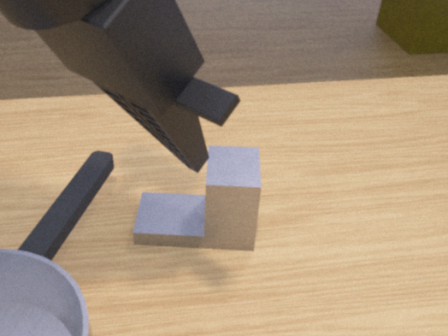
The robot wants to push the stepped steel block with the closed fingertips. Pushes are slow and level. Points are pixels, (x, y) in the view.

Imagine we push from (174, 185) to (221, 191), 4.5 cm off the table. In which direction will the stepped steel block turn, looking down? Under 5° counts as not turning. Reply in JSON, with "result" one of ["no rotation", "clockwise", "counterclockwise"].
{"result": "no rotation"}
